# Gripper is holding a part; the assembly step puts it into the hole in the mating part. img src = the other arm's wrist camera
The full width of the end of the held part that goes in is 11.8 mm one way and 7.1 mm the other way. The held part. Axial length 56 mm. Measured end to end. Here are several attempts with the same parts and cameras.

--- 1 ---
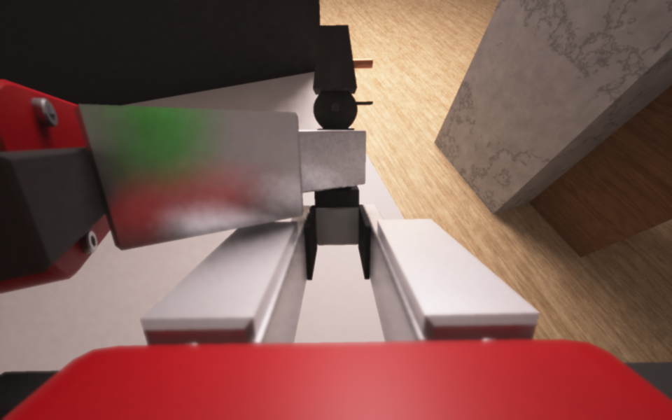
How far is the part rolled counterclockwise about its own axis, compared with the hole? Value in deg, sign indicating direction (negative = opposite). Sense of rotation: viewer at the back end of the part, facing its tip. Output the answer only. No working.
0.0

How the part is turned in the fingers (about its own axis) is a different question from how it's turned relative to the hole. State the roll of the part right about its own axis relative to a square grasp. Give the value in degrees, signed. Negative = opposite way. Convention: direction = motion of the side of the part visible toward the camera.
-31.6

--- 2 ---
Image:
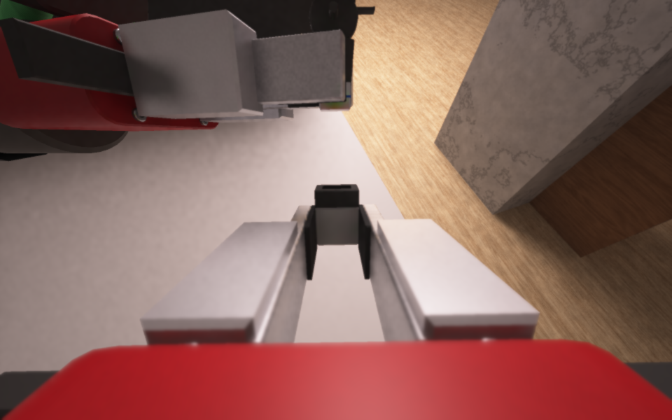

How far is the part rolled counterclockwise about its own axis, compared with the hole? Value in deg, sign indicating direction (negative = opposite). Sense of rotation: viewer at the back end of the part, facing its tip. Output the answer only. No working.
0.0

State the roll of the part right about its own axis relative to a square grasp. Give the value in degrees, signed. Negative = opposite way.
12.7

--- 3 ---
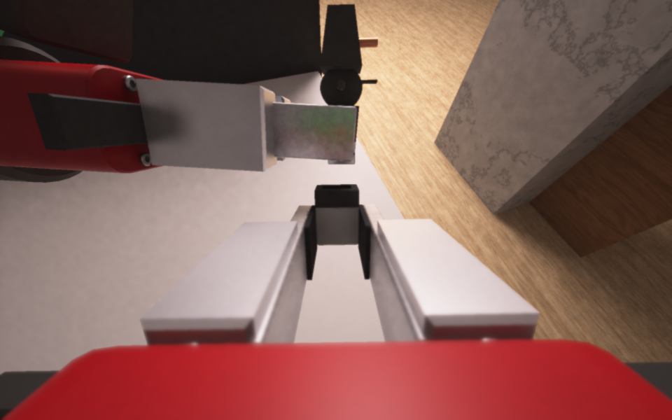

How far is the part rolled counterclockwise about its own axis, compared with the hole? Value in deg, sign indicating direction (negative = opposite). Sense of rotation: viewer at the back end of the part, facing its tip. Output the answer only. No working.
-1.8

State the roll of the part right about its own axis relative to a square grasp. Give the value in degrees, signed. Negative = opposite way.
0.1

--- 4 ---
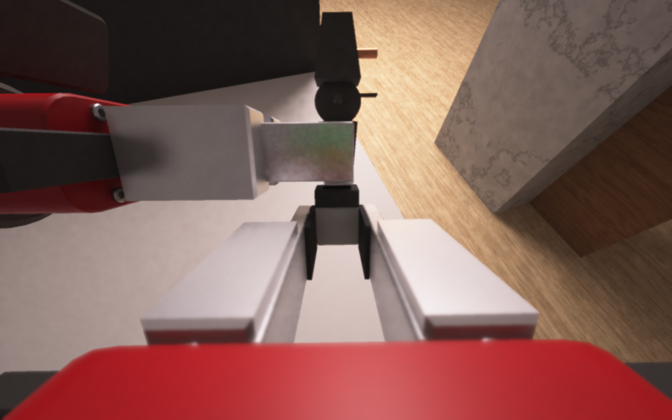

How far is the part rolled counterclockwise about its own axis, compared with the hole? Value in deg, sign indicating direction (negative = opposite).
0.0

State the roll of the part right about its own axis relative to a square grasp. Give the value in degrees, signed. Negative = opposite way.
0.0

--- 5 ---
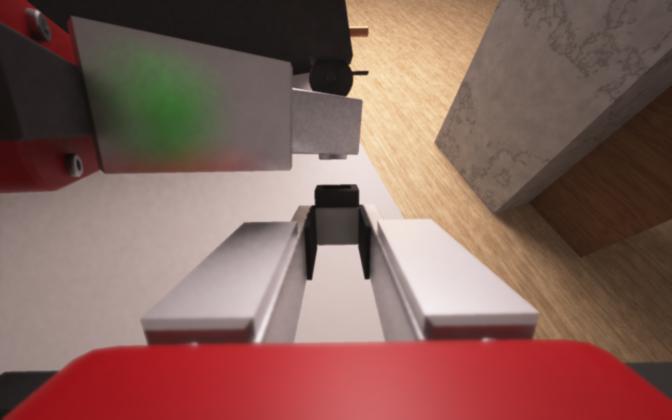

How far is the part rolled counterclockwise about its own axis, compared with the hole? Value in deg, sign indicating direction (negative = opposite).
1.5

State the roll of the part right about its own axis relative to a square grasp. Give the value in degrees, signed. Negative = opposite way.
-28.6

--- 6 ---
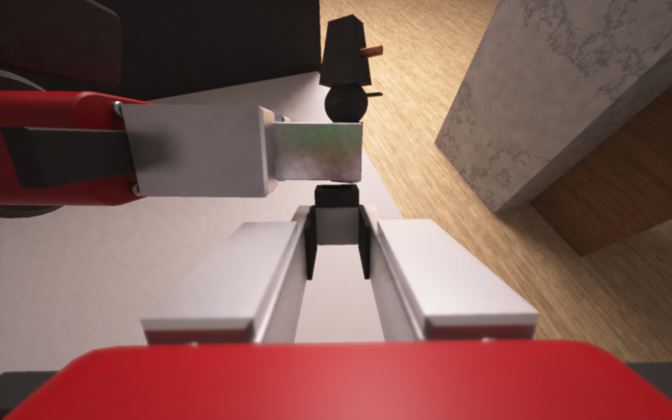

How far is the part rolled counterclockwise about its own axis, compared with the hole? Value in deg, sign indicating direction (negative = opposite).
-31.8

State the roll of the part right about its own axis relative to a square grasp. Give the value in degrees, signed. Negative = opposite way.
-31.8

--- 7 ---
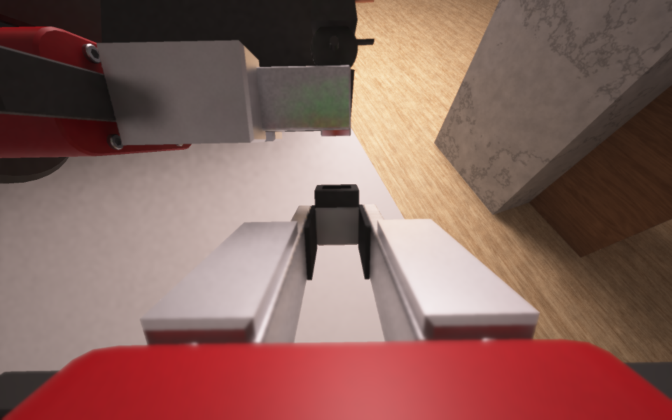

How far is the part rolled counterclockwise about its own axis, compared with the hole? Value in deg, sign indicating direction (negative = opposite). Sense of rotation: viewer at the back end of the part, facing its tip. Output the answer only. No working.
0.0

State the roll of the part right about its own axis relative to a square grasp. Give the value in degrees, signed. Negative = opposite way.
0.0

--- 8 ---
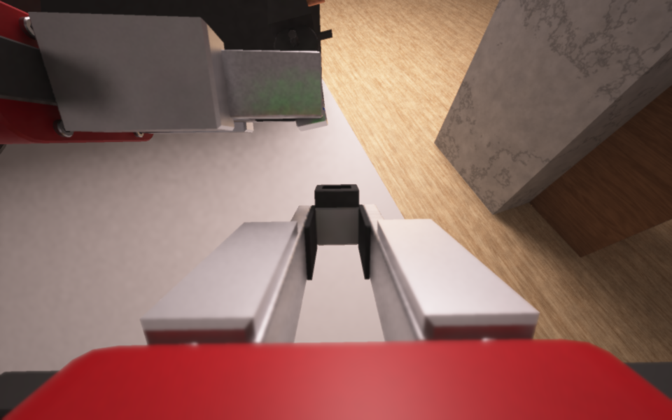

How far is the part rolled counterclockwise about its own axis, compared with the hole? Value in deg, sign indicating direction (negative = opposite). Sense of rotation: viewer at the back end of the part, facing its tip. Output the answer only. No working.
-1.3

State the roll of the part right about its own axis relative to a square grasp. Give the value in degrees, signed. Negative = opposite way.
-6.8
